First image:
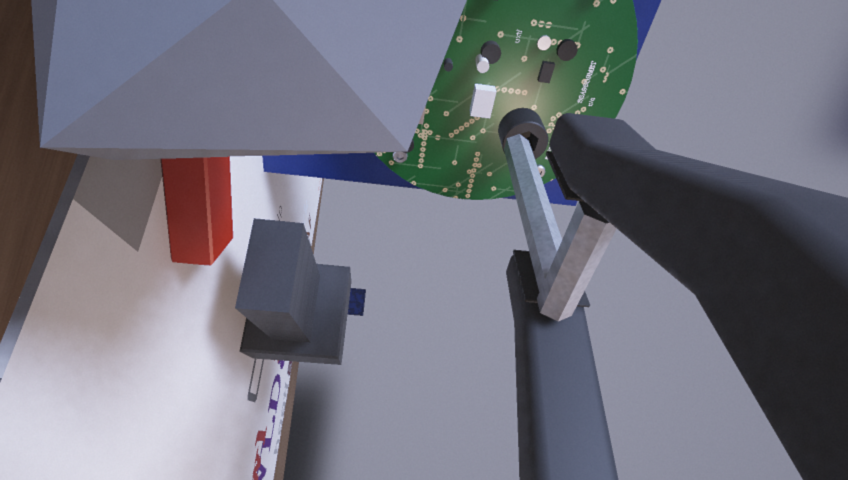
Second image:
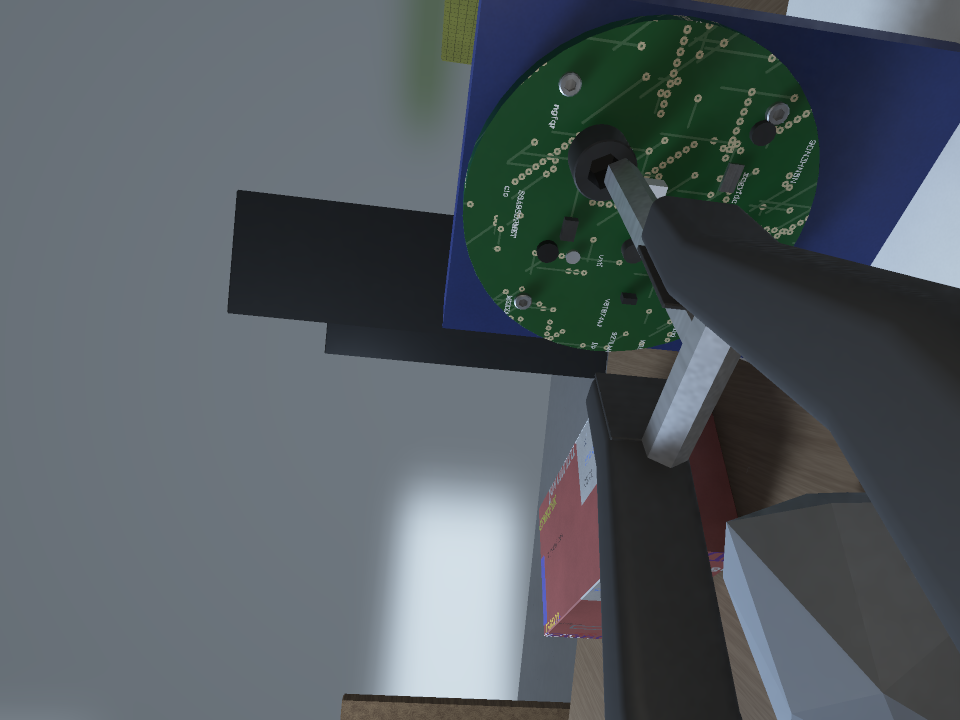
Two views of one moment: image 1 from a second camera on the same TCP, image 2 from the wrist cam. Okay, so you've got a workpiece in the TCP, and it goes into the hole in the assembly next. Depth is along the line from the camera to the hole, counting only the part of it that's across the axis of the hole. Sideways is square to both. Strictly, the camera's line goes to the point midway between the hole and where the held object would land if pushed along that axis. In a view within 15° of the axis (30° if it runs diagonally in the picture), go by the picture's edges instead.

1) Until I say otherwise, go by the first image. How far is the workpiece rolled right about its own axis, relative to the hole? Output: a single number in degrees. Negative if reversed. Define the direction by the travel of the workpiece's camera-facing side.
0
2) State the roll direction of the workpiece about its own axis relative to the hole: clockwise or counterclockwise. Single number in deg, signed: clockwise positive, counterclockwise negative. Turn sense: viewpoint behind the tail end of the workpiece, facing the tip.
0
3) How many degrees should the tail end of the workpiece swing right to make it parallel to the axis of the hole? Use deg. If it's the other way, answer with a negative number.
1
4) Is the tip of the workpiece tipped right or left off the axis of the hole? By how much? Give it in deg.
right, 1°
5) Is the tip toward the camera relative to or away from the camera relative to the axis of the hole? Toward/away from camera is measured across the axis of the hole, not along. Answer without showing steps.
toward
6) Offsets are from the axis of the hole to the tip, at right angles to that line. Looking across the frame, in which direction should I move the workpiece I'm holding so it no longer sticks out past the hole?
To the right.
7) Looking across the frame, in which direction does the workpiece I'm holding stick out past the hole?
To the left.
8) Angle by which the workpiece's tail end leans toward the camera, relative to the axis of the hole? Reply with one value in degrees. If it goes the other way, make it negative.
-1
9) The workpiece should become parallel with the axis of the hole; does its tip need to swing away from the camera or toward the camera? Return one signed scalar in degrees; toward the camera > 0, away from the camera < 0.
-1
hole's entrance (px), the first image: (525, 143)
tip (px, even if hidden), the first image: (515, 144)
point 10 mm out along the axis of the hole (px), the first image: (530, 156)
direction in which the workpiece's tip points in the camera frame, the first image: [0.01, -0.65, 0.76]
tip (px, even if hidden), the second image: (620, 174)
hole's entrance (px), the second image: (605, 171)
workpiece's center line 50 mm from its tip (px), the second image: (674, 271)
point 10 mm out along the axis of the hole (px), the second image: (612, 187)
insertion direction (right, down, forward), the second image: [-0.02, -0.64, 0.77]
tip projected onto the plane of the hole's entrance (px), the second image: (619, 172)
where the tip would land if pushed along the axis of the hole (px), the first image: (515, 142)
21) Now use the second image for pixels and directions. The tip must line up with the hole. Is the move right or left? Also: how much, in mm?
left, 3.1 mm
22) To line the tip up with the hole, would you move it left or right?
left
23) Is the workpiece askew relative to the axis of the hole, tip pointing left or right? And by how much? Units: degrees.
left, 1°
